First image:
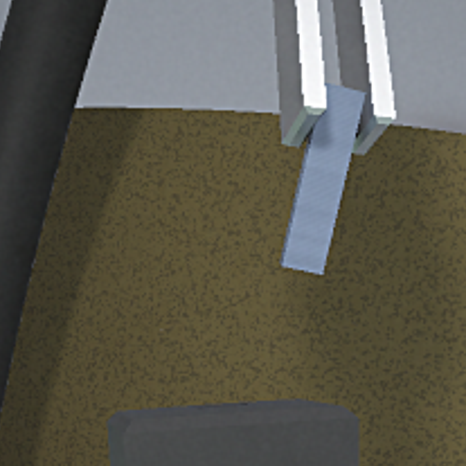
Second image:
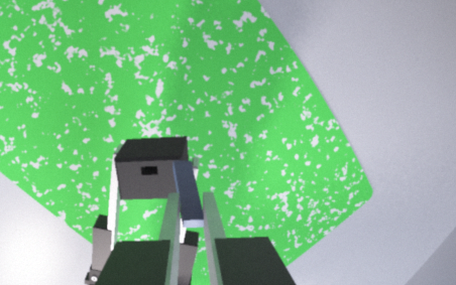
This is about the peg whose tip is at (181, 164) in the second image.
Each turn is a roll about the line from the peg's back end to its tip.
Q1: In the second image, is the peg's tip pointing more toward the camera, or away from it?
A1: Away
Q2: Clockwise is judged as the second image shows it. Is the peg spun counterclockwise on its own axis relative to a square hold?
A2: No
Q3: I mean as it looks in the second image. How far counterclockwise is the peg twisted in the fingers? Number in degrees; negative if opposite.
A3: -8
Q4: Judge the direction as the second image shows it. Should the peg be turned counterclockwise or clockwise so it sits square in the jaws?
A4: Counterclockwise
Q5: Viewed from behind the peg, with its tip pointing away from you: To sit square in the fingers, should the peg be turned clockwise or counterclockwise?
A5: Counterclockwise
